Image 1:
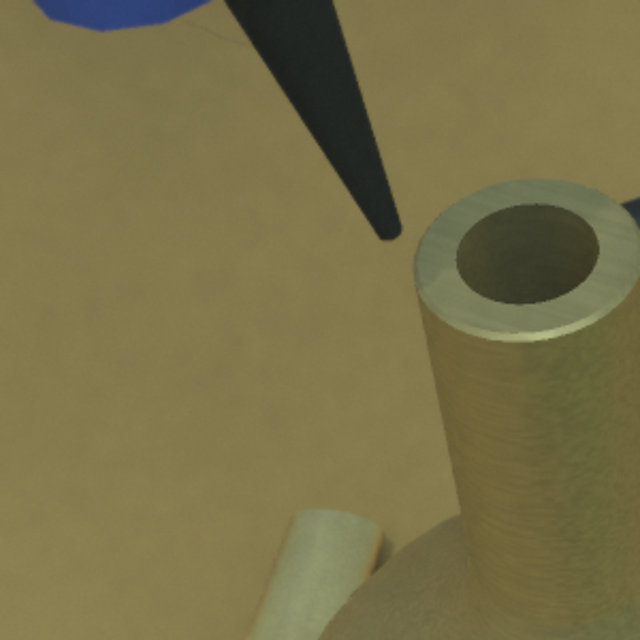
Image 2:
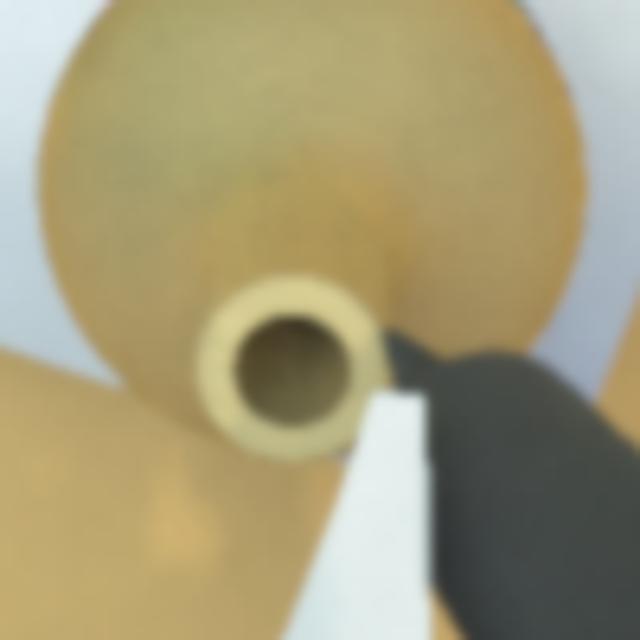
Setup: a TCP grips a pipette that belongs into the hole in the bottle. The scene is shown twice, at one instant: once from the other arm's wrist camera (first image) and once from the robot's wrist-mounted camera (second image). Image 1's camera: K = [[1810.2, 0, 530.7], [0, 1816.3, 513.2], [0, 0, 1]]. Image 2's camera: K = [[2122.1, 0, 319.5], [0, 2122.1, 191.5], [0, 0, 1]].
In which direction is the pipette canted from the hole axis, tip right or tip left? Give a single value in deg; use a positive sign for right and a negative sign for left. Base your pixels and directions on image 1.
10.3
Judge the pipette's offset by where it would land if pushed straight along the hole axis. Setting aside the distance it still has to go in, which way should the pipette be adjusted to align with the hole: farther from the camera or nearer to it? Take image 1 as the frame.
Farther
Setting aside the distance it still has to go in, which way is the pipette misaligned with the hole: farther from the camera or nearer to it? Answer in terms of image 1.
Nearer
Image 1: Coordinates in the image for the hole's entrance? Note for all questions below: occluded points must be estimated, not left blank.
(527, 253)
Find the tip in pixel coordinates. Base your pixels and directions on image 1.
(390, 231)
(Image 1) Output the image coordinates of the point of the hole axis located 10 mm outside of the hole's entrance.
(513, 144)
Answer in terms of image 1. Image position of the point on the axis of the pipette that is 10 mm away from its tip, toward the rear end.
(339, 122)
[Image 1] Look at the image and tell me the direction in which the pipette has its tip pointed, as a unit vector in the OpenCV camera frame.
[0.27, 0.58, 0.77]
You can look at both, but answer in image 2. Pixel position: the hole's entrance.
(292, 370)
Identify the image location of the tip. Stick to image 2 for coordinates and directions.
(389, 337)
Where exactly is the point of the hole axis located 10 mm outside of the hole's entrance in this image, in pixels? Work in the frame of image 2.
(288, 407)
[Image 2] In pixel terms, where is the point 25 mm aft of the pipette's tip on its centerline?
(455, 420)
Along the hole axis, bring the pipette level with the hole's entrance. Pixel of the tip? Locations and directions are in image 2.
(388, 316)
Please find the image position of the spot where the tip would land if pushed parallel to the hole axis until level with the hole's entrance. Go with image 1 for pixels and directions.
(403, 297)
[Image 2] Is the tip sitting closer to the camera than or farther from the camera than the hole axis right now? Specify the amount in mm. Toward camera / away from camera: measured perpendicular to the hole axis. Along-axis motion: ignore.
5.1 mm closer
